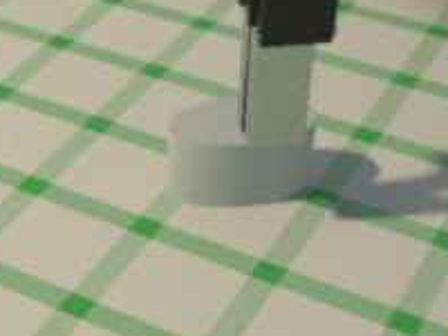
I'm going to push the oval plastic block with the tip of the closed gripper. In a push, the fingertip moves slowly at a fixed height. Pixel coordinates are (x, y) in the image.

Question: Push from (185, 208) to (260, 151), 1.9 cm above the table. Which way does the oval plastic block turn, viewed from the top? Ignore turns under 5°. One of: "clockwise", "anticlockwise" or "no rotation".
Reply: anticlockwise
